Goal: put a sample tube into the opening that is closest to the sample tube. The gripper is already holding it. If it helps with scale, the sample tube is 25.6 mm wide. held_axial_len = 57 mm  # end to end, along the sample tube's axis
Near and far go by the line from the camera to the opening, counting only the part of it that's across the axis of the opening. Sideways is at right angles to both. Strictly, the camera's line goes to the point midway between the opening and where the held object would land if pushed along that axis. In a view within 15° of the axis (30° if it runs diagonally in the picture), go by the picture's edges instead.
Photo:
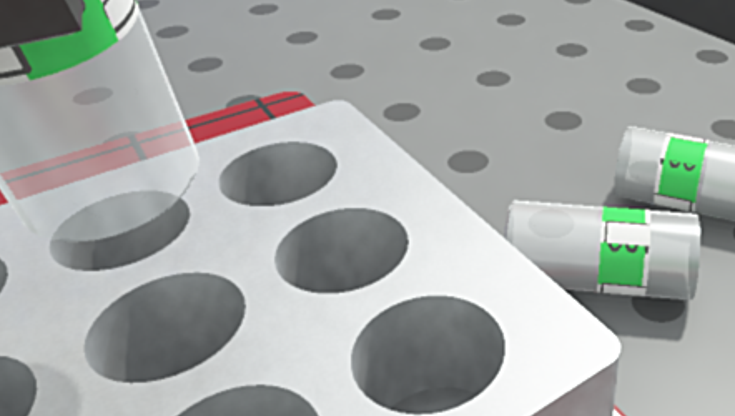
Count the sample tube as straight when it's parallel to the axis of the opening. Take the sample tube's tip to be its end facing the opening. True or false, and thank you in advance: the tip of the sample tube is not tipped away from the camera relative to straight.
False

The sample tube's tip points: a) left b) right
b

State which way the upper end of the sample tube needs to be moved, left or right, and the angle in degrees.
Right, 5.3 degrees

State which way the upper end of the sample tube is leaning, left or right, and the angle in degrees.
Left, 5.3 degrees

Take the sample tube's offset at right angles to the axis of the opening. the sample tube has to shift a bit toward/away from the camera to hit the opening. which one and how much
toward, 2 mm
